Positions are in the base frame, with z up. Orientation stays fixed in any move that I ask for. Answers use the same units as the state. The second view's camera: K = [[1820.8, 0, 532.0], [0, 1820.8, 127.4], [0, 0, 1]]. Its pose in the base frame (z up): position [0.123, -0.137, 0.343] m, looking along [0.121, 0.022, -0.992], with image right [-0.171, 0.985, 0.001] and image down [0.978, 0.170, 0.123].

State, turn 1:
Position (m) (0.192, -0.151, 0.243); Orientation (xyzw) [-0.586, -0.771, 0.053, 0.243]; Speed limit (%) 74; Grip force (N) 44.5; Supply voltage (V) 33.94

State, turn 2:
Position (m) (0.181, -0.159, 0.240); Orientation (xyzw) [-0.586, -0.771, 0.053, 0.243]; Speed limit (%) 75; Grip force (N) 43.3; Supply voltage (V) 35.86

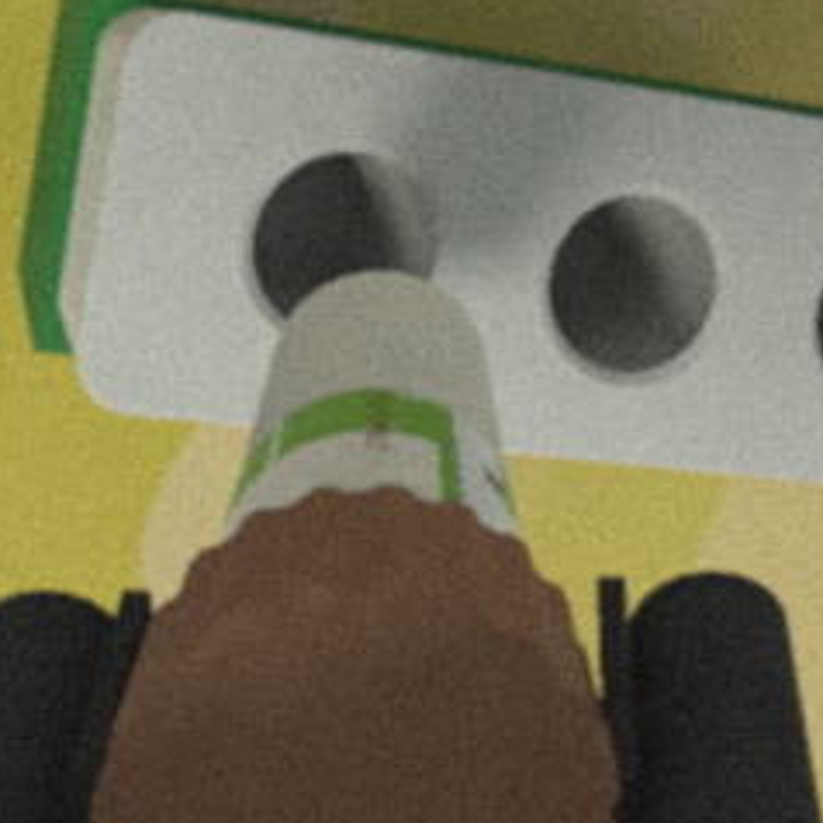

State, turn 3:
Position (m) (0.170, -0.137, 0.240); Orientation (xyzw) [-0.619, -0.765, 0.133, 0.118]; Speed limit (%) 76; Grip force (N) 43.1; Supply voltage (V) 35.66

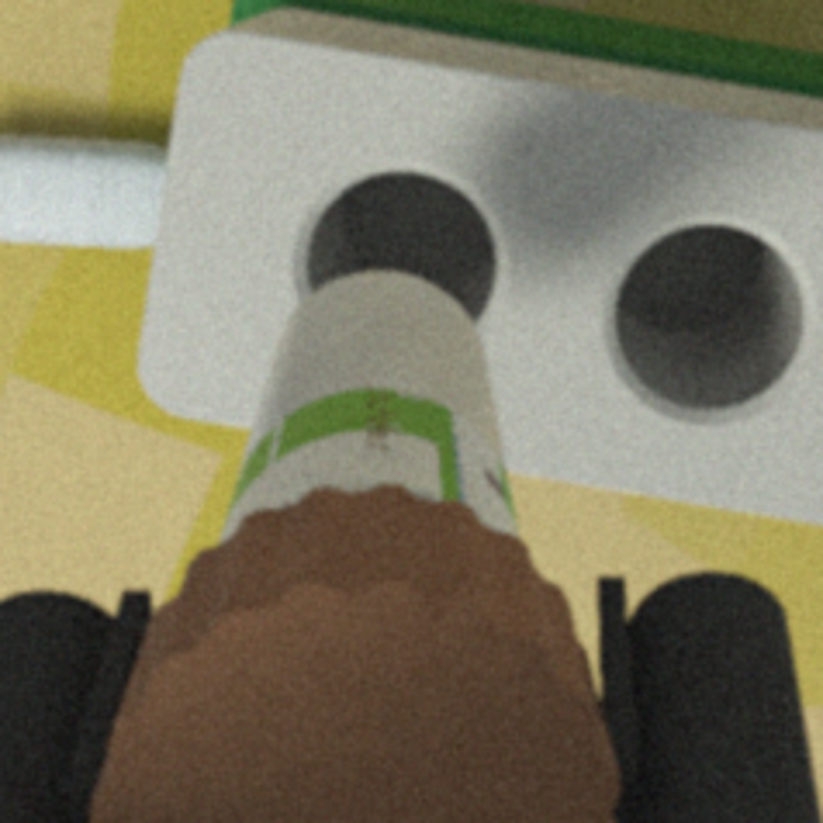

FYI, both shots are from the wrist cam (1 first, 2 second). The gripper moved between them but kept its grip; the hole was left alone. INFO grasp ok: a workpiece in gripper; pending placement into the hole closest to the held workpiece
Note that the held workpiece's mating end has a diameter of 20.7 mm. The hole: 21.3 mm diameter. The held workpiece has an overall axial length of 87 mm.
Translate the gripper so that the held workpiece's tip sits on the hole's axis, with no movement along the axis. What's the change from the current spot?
(-0.005, -0.001, 0.000)
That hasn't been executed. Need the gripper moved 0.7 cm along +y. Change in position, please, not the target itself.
(0.000, 0.007, 0.000)
